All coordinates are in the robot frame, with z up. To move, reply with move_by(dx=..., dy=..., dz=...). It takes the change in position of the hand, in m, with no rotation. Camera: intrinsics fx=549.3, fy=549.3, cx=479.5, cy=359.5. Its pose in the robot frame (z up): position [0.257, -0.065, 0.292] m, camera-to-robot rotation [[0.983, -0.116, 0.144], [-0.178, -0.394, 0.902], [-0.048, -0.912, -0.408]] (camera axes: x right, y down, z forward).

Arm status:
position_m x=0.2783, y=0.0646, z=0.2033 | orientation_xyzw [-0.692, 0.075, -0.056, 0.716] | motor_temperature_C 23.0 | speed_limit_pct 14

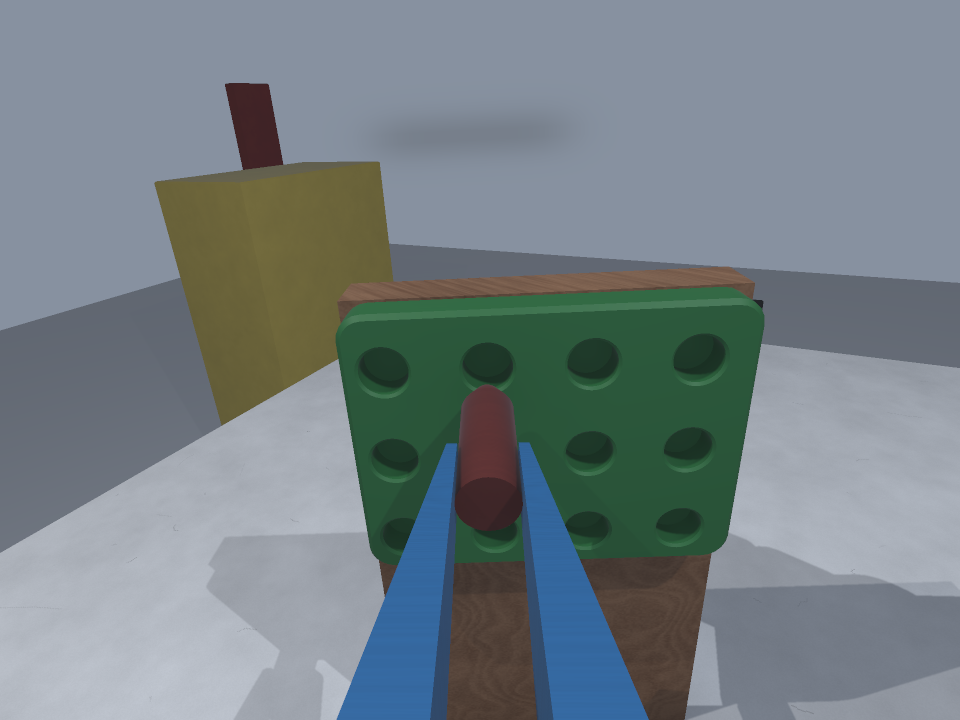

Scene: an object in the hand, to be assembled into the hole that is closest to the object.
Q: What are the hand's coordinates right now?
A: x=0.2783, y=0.0646, z=0.2033
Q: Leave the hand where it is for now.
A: move_by(dx=0.0000, dy=0.0000, dz=0.0000)
